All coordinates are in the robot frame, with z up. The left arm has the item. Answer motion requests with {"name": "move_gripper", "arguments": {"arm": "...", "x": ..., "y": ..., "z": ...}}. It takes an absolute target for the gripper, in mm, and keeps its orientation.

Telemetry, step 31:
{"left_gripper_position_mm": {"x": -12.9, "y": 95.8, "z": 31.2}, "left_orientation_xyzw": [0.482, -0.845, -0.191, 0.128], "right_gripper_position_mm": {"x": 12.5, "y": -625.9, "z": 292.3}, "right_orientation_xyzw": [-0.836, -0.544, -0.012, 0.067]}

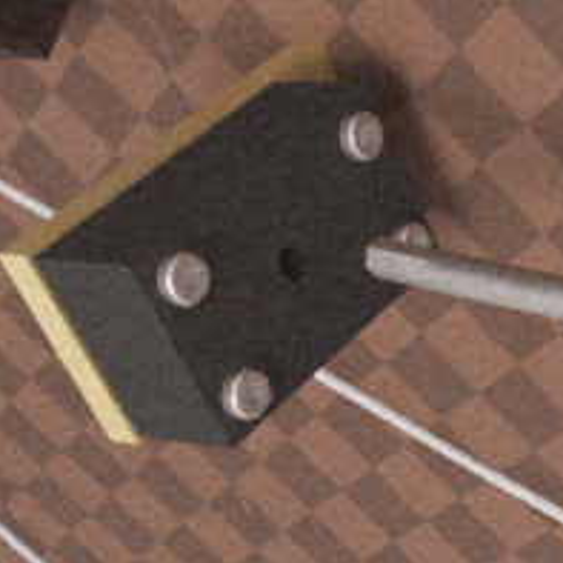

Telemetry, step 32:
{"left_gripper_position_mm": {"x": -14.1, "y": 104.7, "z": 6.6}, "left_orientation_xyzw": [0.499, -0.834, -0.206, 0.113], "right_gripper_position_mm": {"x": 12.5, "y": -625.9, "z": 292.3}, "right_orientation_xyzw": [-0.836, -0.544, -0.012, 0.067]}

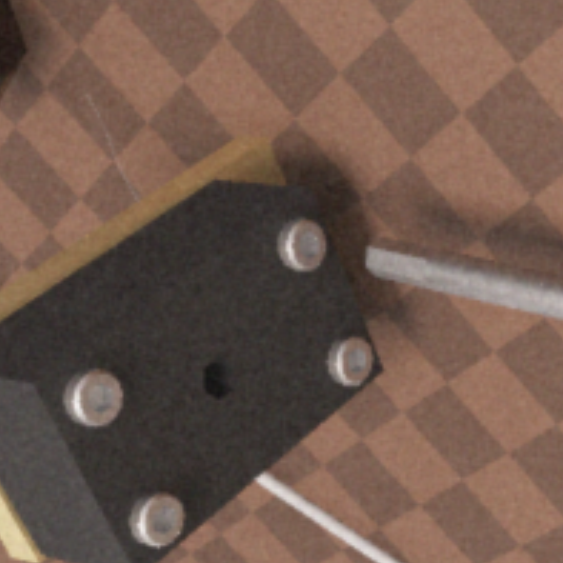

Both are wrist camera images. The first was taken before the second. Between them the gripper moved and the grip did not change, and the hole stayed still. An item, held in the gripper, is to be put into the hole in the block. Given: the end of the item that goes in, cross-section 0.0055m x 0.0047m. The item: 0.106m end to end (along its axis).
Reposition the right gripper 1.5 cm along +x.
{"name": "move_gripper", "arguments": {"arm": "right", "x": 27.5, "y": -625.9, "z": 292.3}}
